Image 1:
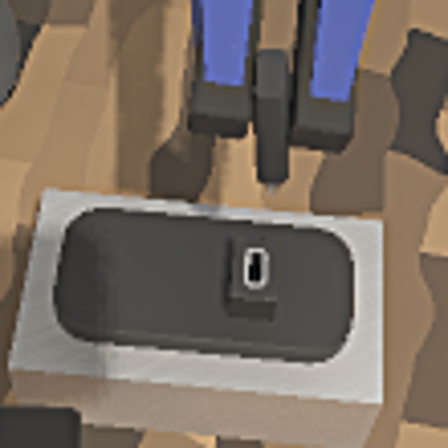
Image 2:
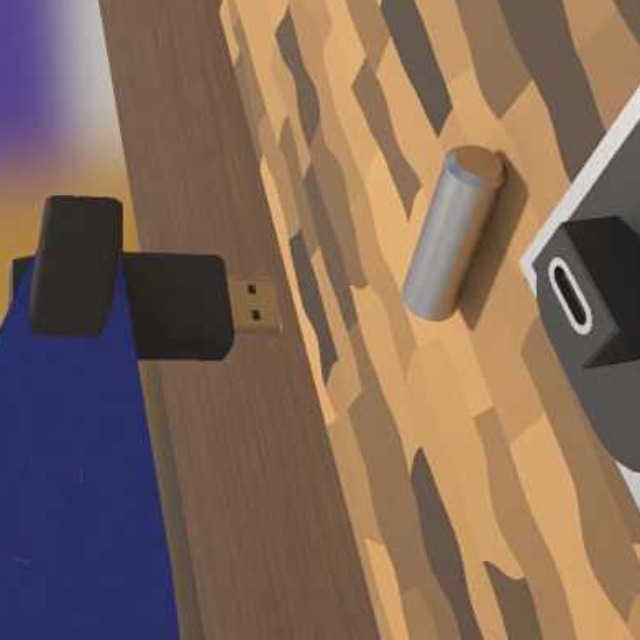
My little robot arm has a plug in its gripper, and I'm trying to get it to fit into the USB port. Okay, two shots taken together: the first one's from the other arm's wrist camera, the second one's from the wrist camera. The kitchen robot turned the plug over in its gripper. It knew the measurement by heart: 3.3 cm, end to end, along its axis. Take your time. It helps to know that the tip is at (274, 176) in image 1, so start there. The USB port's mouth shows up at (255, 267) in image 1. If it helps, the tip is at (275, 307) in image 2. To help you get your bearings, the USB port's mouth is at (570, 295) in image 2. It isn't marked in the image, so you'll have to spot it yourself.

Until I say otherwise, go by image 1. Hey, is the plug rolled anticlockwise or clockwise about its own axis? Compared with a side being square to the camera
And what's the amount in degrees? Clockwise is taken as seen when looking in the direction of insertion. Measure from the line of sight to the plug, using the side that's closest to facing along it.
Can't tell exactly from this view: probably between 22.0° clockwise and 10.0° anticlockwise. A closer look or another angle would help.

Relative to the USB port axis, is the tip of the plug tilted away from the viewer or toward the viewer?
Away

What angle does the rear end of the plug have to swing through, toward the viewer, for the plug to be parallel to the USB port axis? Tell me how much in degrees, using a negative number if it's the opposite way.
-6.1

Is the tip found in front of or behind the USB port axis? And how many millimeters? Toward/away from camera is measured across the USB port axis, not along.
In front, 4.2 mm

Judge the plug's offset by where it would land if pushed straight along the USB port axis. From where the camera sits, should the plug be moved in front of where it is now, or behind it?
behind

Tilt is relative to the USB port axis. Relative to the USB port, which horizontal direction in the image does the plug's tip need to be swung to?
Left

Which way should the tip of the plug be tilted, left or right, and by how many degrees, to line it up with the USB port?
Left, 6.0 degrees
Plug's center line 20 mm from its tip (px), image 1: (272, 118)
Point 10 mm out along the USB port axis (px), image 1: (259, 244)
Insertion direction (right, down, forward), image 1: [-0.04, 0.51, 0.86]
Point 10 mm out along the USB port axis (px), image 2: (505, 304)
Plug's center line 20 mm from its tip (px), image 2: (121, 304)
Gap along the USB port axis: 41.3 mm
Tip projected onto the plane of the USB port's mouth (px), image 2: (555, 270)
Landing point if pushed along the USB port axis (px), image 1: (256, 283)
